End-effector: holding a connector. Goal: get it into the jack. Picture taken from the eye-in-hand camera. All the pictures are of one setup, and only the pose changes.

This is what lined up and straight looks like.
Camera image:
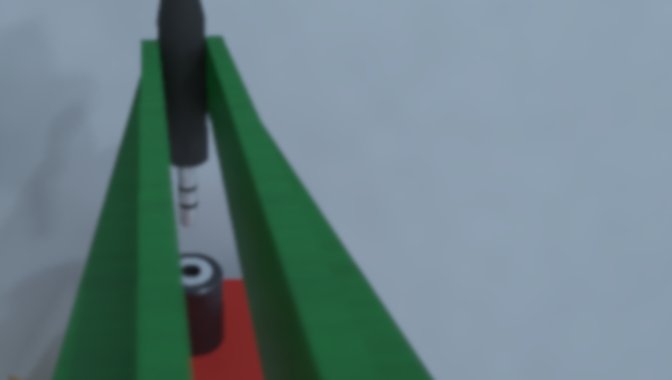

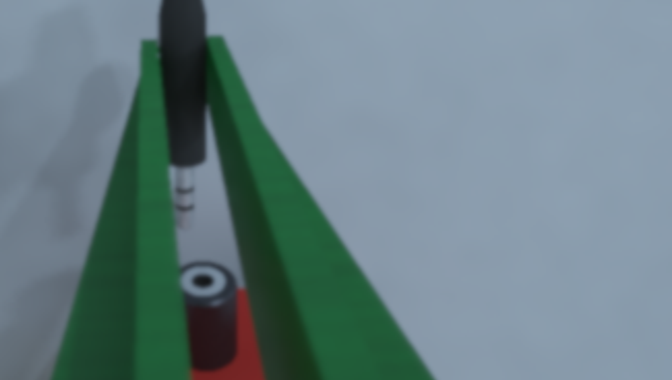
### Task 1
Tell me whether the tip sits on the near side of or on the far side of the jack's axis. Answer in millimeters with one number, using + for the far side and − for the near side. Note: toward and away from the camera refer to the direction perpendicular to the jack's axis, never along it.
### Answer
5.5

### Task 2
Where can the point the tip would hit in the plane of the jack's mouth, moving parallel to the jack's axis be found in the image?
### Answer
[186, 261]

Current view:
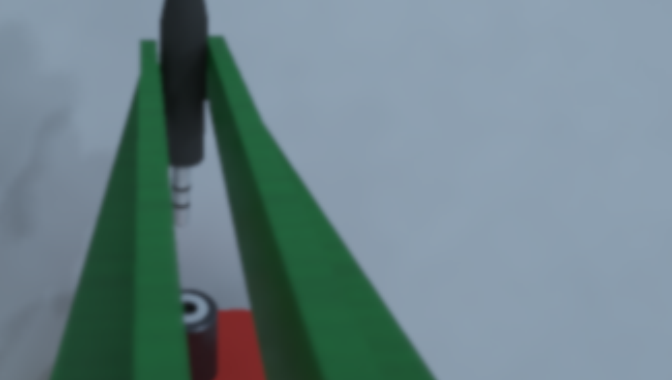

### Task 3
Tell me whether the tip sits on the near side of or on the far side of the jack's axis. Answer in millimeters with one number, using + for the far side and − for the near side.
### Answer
-1.1

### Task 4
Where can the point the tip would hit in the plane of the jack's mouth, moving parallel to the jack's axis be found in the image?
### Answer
[182, 311]

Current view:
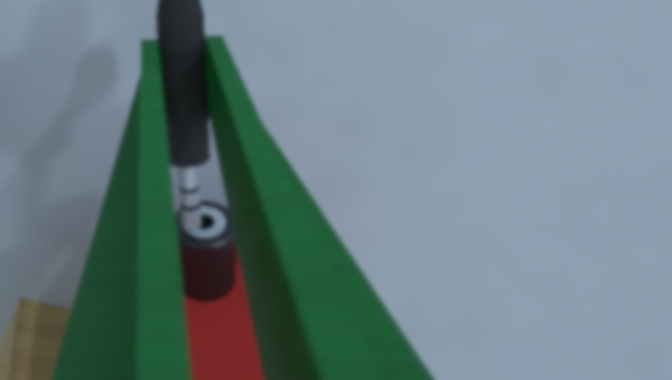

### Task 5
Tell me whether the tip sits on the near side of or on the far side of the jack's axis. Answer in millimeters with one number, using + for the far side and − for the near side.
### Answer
-2.7

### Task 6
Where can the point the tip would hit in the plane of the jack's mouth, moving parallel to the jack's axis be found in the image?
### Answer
[191, 232]

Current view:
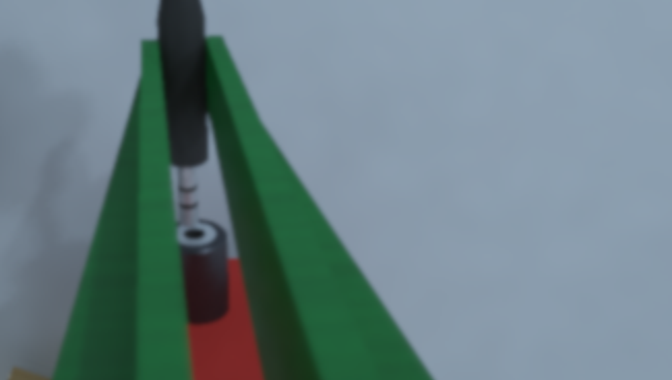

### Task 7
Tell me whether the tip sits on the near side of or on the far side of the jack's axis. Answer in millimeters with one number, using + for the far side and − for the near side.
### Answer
0.4

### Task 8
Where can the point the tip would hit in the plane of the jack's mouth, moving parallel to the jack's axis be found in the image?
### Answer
[189, 232]

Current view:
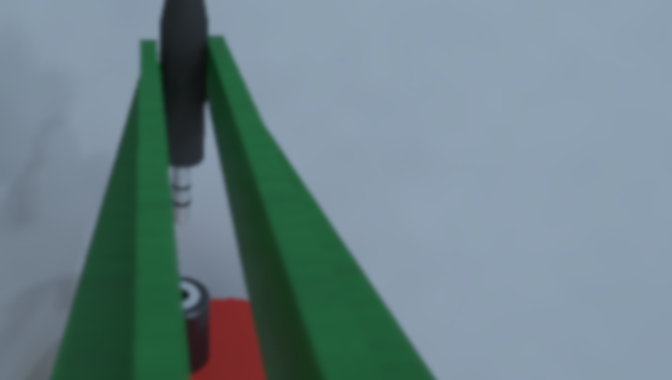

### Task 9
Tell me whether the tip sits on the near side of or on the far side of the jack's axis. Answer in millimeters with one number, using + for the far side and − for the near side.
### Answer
-2.6

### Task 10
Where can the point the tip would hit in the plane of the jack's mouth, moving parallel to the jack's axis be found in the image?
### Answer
[182, 304]
